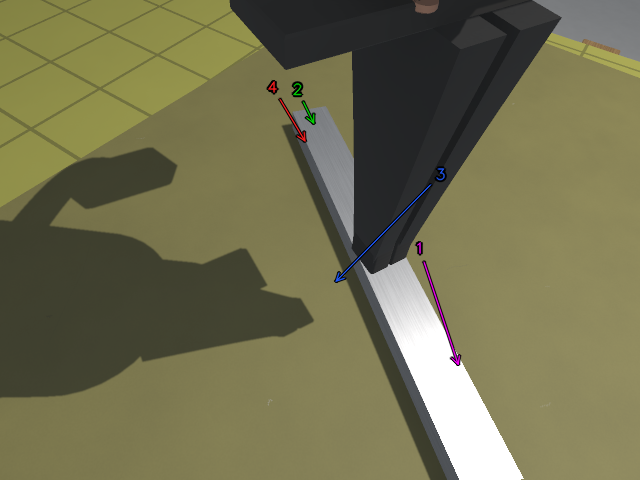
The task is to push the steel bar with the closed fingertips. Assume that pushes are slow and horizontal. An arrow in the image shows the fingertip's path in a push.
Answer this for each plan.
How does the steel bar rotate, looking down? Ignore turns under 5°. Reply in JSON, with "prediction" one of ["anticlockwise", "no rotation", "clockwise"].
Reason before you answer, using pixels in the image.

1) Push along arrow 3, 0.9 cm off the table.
Center of mass: (374, 252)
Path: (430, 184) to (336, 281)
Looking along the push, its line passes 0.4 cm right of the center of mass.
The fingertip meets that side 31° from head-on, so it slides along it, and the force ends up right of the center of mass.
That turns it counterclockwise.
Answer: {"prediction": "anticlockwise"}
